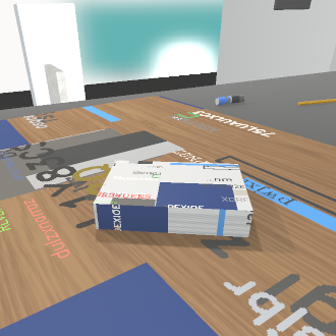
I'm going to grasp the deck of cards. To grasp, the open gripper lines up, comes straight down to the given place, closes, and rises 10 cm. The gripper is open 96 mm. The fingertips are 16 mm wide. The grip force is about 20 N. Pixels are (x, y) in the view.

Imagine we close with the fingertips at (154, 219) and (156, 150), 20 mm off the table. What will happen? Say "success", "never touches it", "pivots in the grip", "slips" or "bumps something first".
never touches it
